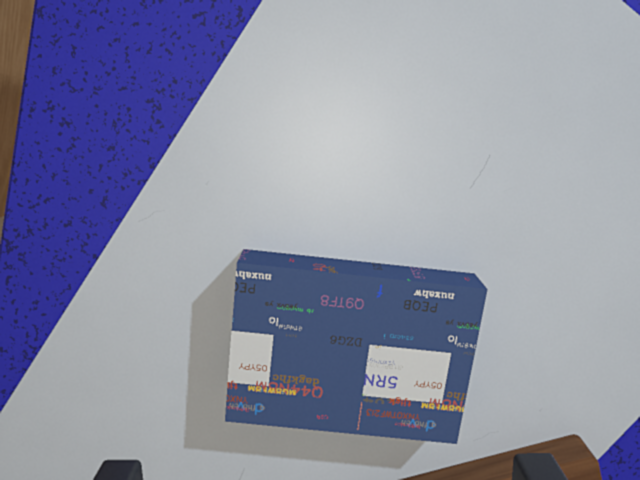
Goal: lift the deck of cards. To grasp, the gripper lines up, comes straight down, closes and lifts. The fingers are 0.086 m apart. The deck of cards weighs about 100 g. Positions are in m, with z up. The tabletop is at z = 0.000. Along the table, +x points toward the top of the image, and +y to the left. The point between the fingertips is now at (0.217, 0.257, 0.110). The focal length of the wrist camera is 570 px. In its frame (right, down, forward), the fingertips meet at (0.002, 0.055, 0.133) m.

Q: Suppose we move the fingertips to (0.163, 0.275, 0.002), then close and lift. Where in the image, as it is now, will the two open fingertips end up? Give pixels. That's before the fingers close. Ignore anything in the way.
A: (185, 419) and (380, 416)

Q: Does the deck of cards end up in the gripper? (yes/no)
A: no

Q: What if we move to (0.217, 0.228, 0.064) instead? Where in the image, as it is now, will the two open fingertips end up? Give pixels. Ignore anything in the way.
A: (279, 379) and (554, 374)

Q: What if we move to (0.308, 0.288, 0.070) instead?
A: (42, 74) and (373, 68)

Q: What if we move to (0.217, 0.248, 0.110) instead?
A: (180, 477) and (548, 472)
